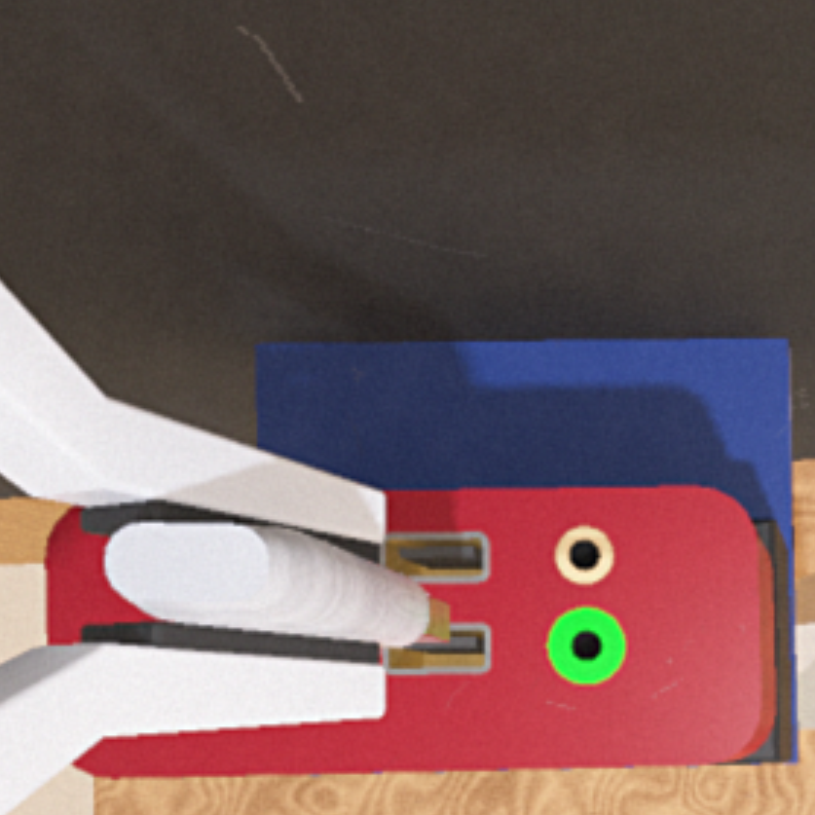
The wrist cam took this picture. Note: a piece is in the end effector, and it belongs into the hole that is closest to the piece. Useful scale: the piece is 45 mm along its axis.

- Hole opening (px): (436, 648)
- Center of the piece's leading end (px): (396, 622)
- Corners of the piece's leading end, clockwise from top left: (340, 602), (450, 603), (450, 642), (340, 641)
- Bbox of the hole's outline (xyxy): [387, 628, 485, 668]
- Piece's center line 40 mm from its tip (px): (223, 572)
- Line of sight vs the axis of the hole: 21°
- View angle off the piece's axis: 19°
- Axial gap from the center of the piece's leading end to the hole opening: 19.3 mm
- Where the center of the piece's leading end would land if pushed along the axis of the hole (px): (456, 637)

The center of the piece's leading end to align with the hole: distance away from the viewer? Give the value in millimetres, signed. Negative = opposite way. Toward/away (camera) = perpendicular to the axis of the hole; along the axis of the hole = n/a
2.2

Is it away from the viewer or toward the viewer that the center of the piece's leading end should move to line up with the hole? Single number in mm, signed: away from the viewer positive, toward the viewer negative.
2.2

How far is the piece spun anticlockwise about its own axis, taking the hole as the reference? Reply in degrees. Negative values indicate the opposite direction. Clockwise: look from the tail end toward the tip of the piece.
-1

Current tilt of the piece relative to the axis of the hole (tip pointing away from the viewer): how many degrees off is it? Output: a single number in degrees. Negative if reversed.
4
